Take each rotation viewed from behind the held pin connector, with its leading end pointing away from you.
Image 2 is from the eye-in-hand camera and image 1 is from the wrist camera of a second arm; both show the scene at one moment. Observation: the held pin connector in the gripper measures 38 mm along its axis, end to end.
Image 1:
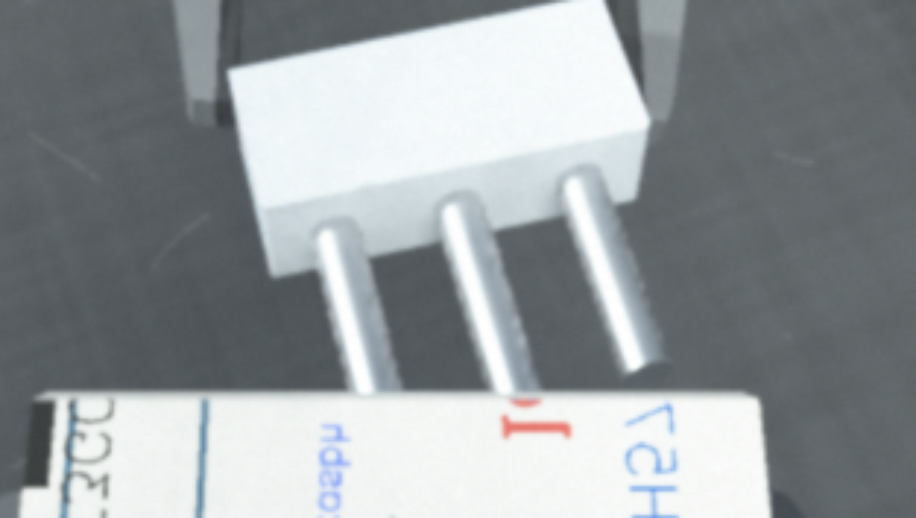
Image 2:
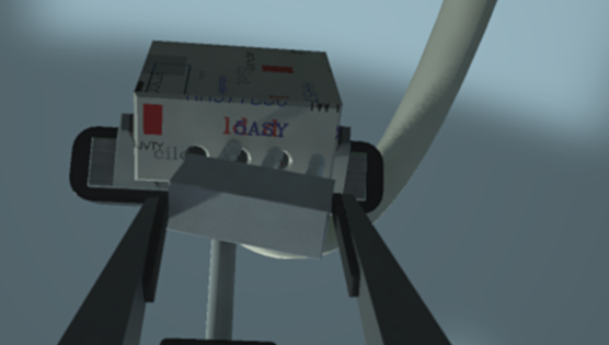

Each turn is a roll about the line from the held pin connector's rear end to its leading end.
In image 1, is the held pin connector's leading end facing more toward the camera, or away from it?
toward
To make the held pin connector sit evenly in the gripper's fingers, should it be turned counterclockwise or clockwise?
counterclockwise
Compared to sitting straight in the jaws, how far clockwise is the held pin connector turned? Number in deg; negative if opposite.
6
